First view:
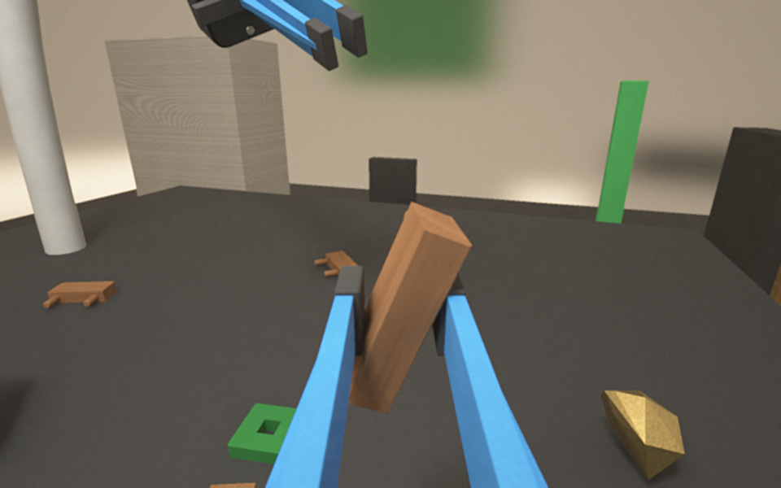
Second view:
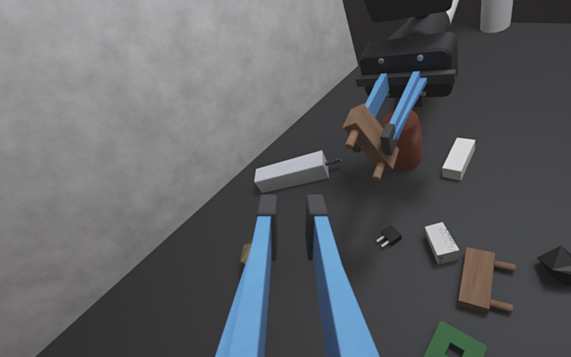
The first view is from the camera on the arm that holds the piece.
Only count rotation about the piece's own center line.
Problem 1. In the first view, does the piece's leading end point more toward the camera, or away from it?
Away
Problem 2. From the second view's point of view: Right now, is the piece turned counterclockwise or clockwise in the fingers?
Counterclockwise
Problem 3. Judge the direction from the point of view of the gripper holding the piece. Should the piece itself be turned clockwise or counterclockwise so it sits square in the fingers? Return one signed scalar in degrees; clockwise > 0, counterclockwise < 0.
-22.3
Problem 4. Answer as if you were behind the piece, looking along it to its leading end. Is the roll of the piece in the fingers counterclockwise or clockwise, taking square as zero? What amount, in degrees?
Clockwise, 22.3 degrees
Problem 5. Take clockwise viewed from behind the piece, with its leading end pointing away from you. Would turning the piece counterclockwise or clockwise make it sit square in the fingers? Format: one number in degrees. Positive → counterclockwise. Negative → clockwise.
+22.3
